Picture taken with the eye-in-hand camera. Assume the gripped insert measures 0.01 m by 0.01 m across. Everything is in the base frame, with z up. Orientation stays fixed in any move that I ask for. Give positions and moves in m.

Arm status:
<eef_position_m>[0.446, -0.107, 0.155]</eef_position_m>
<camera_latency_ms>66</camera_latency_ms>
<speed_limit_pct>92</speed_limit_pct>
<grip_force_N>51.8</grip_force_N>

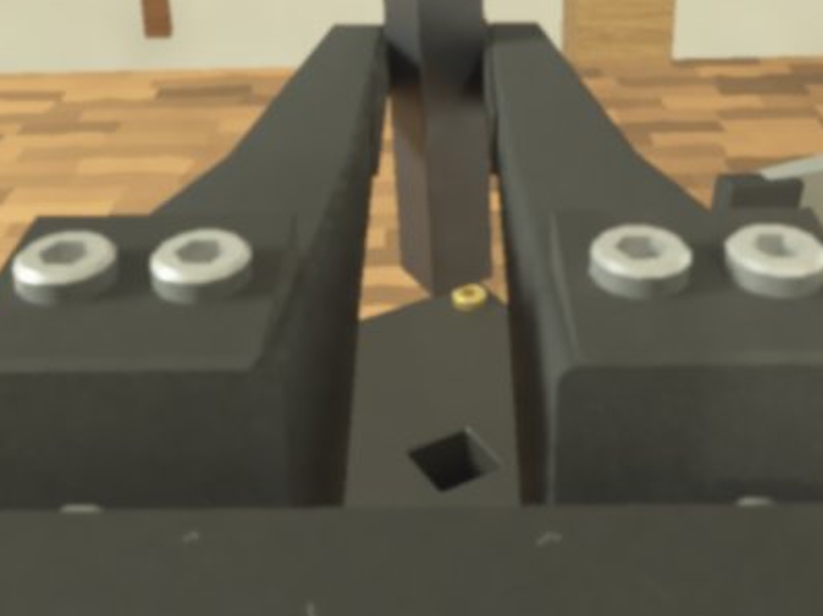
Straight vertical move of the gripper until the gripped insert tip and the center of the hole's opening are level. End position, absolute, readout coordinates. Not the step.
[0.446, -0.107, 0.125]
